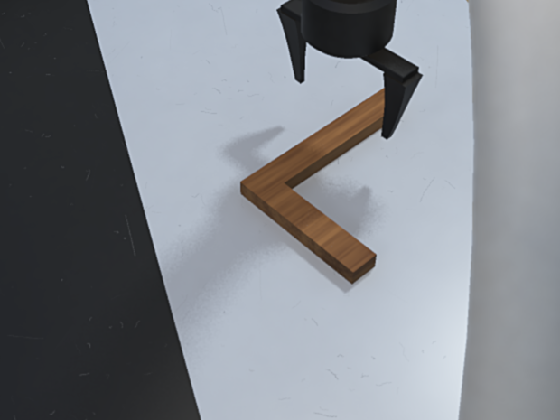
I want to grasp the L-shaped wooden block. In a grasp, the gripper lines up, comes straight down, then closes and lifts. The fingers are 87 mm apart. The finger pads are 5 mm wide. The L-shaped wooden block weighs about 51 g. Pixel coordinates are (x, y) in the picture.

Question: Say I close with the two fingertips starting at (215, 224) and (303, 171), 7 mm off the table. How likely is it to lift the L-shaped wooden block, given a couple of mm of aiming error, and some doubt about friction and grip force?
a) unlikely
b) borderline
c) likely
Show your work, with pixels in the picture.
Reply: Way in: a finger hits the L-shaped wooden block at (301, 163).
Answer: a
